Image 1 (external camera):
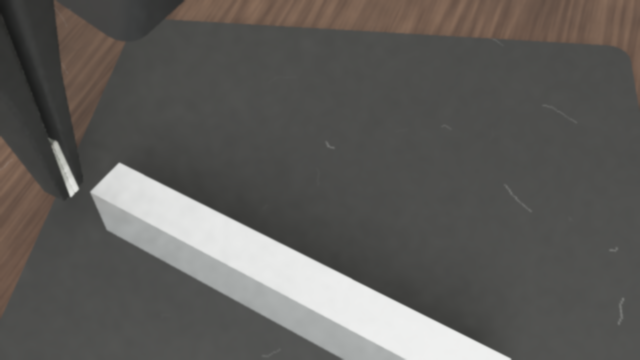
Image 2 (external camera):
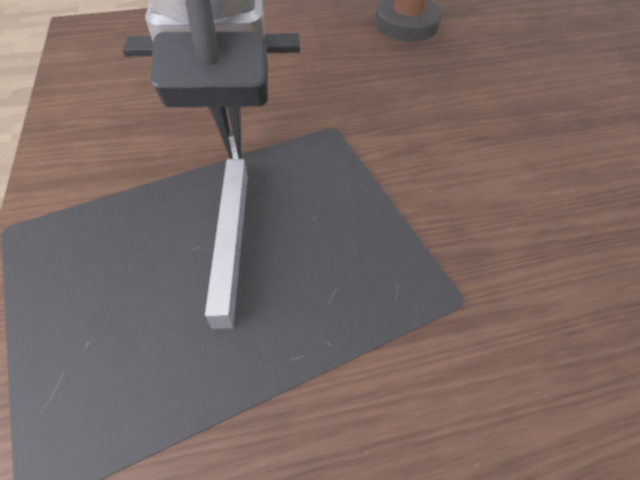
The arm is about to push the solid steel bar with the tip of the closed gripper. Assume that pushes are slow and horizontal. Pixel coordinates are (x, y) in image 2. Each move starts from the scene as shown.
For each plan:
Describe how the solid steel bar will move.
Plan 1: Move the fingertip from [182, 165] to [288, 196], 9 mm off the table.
It slides, and turns clockwise by about 40° (seen from above).
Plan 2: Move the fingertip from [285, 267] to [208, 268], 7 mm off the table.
It slides, and turns clockwise by about 20° (seen from above).
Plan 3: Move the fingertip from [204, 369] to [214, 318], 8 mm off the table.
It slides along with almost no turn.
